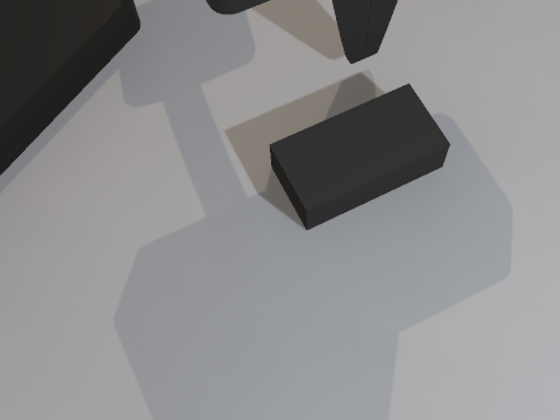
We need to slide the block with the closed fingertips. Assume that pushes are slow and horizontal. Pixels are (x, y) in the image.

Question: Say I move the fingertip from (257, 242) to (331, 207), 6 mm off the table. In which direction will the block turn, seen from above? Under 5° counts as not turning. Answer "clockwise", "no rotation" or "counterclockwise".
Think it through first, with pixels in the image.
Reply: In the image, it goes mostly right.
The center of mass is at (358, 156).
The push's line passes below the center of mass.
Pushing right, below the center of mass, turns it counterclockwise.
Answer: counterclockwise
